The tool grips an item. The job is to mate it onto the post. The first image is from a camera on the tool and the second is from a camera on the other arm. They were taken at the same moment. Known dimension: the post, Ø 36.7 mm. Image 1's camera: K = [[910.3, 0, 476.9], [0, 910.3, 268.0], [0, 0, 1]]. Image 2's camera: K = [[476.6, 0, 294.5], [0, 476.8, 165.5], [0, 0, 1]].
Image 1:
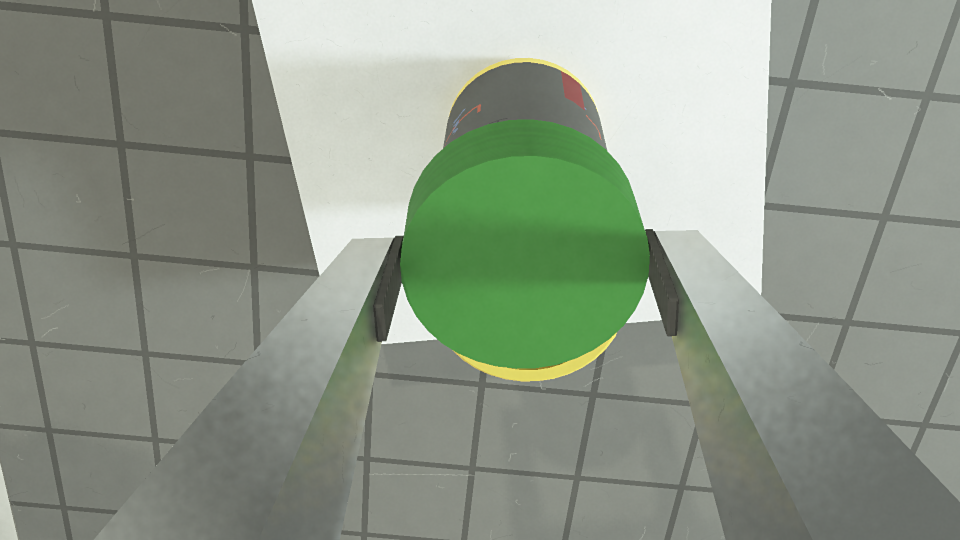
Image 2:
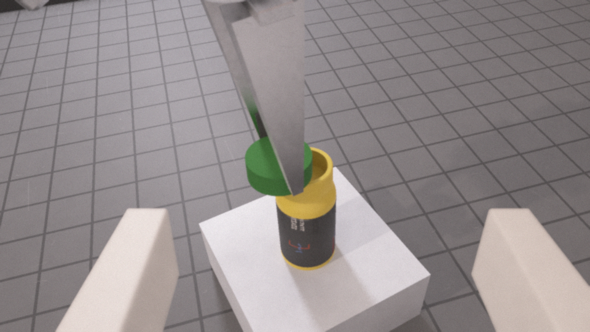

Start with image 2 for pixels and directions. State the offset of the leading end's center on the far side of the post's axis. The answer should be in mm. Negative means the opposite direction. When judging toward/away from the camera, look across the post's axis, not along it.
-7.1
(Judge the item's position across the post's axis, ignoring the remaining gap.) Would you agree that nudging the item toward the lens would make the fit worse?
Yes
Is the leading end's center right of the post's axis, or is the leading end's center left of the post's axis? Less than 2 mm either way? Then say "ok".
left
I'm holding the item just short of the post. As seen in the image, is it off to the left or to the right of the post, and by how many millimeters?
To the left, 16.0 mm
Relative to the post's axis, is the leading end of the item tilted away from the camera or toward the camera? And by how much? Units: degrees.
toward, 2°
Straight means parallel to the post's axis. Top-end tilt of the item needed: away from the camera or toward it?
The top end needs tilting 2° toward the camera.
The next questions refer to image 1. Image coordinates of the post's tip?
[528, 306]
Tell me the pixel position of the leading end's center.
[521, 226]
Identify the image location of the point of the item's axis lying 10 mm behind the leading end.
[523, 254]
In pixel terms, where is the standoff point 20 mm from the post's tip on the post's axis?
[530, 369]
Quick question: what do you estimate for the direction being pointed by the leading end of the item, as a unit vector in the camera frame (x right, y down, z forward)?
[0.01, -0.52, 0.85]
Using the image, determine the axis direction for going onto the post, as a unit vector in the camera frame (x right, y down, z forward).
[0.03, -0.50, 0.86]
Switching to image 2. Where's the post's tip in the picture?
[304, 165]
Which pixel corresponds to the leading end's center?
[279, 173]
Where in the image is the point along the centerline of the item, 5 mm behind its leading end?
[279, 167]
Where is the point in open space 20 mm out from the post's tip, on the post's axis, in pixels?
[303, 141]
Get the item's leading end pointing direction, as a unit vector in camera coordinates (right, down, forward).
[0.03, 0.74, 0.67]
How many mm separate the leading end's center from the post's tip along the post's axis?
0.9 mm
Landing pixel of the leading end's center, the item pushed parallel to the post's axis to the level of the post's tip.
[279, 174]
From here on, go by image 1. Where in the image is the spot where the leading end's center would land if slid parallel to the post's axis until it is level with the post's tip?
[521, 224]
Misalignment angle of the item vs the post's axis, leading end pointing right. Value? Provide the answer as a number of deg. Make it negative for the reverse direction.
-1
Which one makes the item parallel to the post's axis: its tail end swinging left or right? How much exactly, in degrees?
left, 1°
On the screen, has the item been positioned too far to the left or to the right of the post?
It has been positioned too far to the left.
